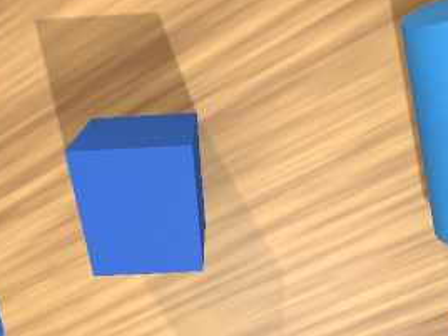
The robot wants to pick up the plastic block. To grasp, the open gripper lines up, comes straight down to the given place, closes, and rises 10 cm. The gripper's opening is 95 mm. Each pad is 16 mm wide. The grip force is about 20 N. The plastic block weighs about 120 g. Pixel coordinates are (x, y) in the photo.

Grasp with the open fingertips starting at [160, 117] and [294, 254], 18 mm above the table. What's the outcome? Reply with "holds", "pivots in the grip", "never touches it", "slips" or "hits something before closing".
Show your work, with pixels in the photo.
Way in: a finger hits the plastic block at [140, 147].
Answer: hits something before closing
